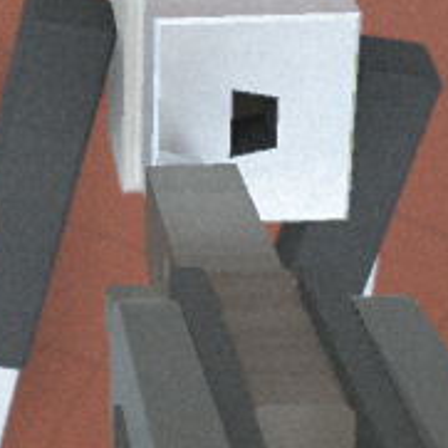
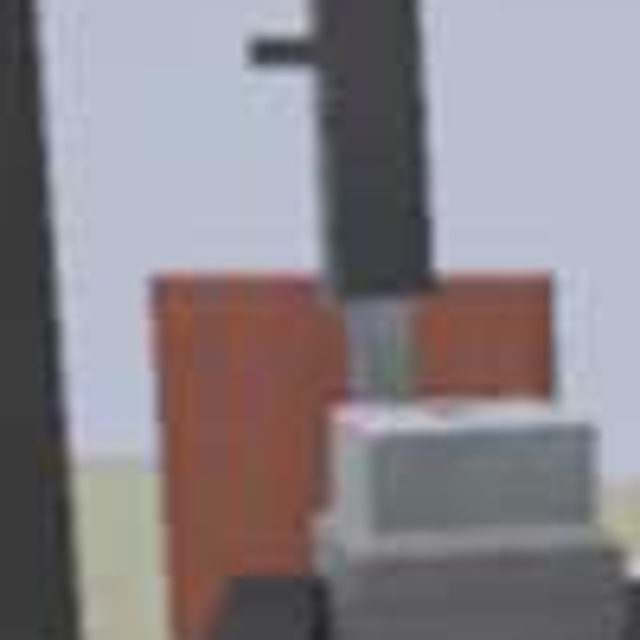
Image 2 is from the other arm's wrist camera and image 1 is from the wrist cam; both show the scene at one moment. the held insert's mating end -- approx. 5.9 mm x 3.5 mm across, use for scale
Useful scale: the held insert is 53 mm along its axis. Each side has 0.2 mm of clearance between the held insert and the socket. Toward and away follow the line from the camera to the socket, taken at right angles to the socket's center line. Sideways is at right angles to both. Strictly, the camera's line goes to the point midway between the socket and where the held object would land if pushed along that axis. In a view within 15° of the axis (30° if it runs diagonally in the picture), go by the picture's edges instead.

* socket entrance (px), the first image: [254, 123]
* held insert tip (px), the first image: [179, 182]
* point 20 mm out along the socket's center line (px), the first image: [299, 242]
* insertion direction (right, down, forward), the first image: [0.02, -0.39, 0.92]
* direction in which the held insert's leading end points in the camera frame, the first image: [0.03, -0.28, 0.96]
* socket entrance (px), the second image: [457, 411]
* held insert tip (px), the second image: [383, 397]
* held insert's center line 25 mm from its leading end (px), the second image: [364, 49]
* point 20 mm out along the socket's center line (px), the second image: [450, 140]
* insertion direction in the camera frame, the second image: [0.03, 0.99, 0.15]
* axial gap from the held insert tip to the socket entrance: 1.6 mm
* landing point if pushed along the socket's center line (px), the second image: [384, 419]
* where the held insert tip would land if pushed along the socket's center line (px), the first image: [176, 173]

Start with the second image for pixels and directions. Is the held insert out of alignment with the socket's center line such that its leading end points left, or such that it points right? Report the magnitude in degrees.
right, 1°

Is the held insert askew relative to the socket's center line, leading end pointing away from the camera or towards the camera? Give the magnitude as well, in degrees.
towards, 7°

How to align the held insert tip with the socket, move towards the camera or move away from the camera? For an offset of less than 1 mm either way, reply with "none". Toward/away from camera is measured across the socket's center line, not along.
away

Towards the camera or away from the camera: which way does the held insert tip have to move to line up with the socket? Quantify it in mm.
away, 5.5 mm

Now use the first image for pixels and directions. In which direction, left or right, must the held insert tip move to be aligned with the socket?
right

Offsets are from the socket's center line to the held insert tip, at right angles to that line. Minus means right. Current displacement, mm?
7.4 mm
